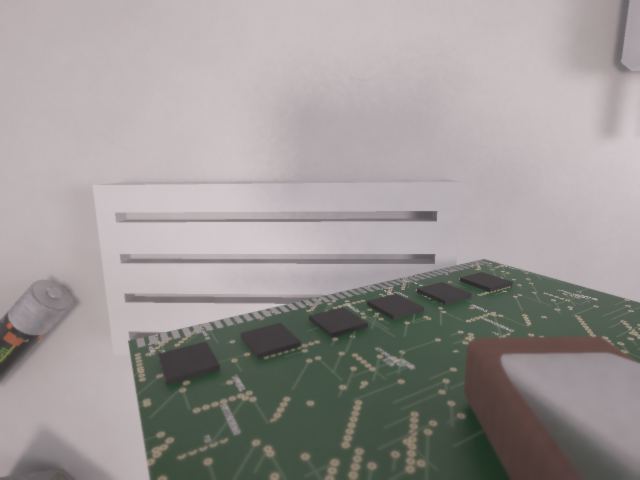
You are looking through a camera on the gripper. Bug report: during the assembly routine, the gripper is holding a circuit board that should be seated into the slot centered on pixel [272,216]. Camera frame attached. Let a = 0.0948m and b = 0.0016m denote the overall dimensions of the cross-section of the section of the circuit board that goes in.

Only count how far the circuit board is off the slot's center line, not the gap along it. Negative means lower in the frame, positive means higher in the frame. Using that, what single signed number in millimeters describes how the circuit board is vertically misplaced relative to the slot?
-15 mm
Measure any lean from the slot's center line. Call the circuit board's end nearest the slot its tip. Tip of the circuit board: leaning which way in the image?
Left
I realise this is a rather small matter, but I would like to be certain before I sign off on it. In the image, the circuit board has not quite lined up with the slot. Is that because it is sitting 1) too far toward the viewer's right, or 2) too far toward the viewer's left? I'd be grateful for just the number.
1
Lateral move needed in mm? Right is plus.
-22 mm
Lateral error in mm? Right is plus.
22 mm
